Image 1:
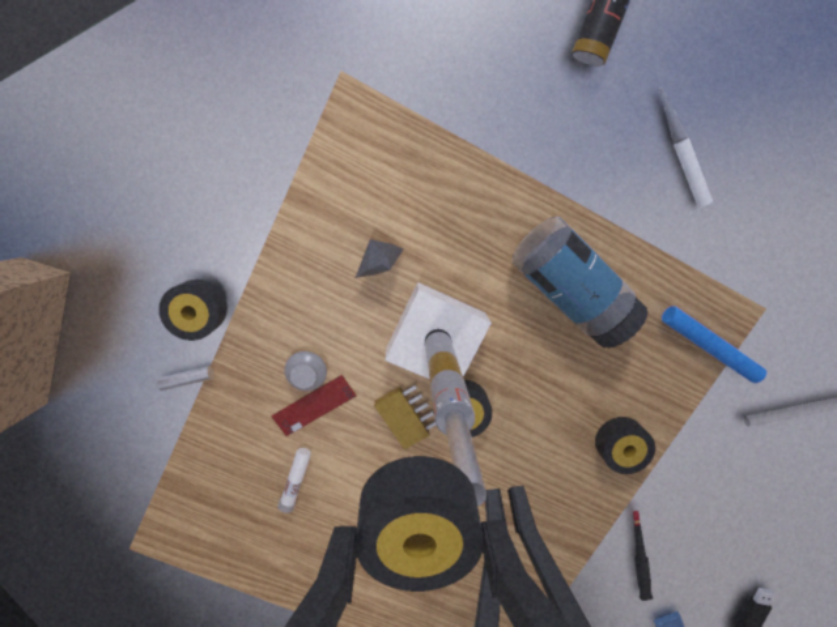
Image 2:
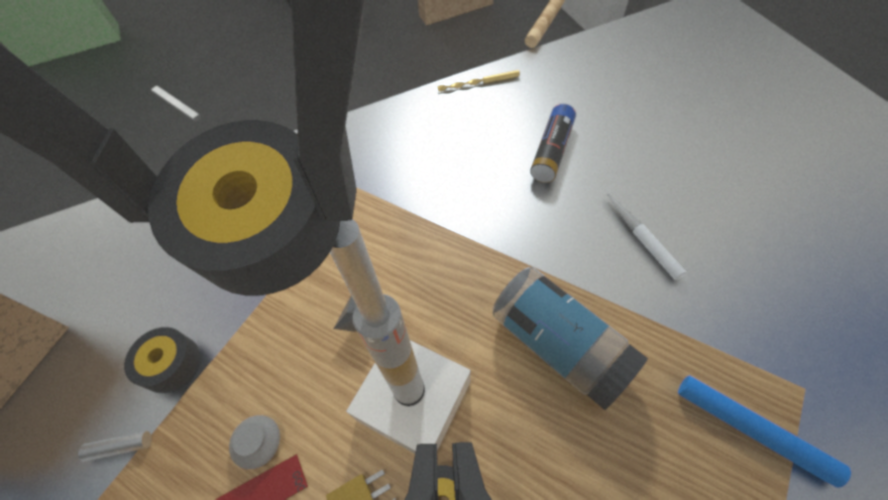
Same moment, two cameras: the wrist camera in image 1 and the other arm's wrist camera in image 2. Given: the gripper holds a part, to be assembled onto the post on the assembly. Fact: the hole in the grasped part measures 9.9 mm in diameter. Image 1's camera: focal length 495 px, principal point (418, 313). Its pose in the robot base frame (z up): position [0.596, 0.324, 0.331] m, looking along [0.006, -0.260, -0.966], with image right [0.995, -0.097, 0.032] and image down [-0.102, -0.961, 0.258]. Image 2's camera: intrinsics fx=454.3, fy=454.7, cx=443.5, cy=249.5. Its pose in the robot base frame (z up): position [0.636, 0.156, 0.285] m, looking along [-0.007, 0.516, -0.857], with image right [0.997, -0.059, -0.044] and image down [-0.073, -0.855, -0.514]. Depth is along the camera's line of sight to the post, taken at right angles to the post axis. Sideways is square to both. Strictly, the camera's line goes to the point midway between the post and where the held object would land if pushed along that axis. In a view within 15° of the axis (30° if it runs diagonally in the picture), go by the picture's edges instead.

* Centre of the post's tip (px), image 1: (472, 495)
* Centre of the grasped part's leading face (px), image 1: (417, 501)
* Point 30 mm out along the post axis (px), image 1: (487, 562)
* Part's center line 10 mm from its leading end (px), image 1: (418, 525)
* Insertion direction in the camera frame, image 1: [-0.03, -0.26, 0.97]
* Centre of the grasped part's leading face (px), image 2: (267, 226)
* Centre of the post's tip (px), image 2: (340, 232)
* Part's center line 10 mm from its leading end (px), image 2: (250, 207)
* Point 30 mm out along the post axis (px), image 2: (304, 150)
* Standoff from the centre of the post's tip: 2.6 mm
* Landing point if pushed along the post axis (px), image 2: (271, 231)
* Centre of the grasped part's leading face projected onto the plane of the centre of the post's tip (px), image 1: (417, 496)
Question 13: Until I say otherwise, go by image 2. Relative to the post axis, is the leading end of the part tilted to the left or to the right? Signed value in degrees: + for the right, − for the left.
4
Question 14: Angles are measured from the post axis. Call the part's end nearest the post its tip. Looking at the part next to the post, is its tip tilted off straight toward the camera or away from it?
Its tip is tilted off away from the camera.
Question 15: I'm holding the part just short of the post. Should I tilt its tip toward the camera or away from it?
Toward the camera.
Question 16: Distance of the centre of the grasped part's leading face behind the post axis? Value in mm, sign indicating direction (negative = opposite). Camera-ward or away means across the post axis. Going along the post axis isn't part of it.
10.1
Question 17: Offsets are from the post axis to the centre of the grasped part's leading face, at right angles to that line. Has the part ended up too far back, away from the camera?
Yes
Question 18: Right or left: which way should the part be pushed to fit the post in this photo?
It should be pushed to the right.
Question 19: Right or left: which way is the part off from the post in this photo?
It's off to the left.
